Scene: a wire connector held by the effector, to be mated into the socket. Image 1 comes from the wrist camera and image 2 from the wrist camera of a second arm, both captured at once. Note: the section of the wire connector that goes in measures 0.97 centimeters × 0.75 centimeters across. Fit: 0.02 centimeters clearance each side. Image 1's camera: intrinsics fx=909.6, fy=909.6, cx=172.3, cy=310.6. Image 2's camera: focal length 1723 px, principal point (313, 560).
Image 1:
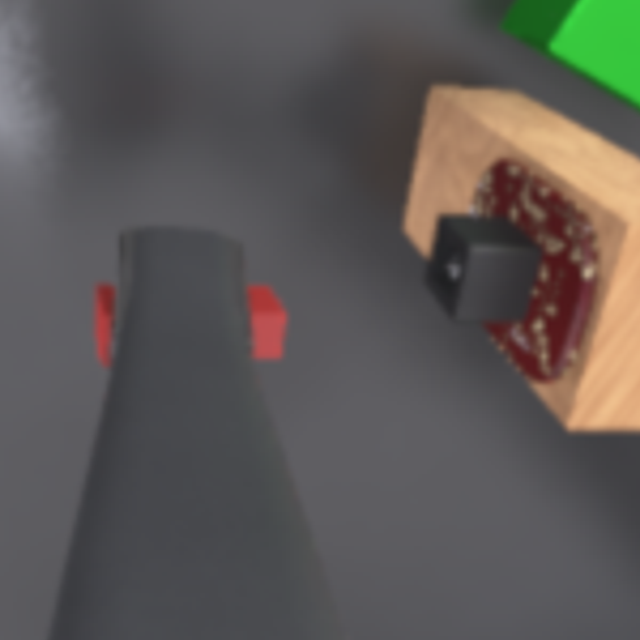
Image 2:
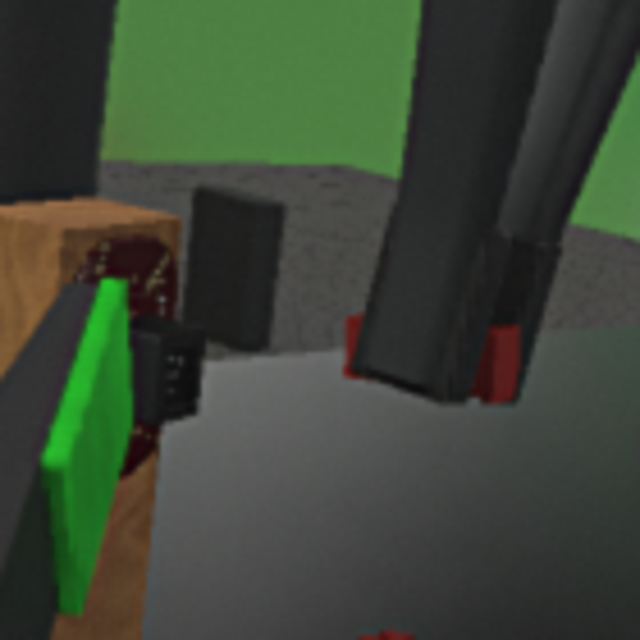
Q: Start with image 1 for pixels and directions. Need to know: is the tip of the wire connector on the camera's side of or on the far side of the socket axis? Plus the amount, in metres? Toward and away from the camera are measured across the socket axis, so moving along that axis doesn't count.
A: Camera's side, 0.009 m

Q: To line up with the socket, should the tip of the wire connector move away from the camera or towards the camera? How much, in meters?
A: Away, 0.009 m

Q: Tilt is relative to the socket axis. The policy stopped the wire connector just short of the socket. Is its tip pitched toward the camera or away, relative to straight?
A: Its tip is pitched away from the camera.

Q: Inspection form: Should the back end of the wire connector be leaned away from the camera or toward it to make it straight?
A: The back end should be leaned 5° away from the camera.

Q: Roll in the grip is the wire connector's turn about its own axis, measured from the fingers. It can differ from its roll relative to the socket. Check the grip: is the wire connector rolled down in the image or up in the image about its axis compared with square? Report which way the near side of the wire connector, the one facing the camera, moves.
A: Up

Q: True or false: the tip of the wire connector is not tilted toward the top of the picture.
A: False
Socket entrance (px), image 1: (445, 265)
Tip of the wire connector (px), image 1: (275, 320)
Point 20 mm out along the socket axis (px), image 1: (326, 261)
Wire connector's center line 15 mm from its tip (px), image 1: (178, 322)
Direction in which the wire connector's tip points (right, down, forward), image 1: [0.98, -0.01, 0.18]
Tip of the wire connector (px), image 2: (355, 343)
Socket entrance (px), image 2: (180, 376)
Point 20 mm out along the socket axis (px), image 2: (278, 405)
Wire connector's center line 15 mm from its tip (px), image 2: (438, 355)
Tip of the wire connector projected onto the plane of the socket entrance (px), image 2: (204, 304)
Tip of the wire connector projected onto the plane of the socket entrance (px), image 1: (465, 326)
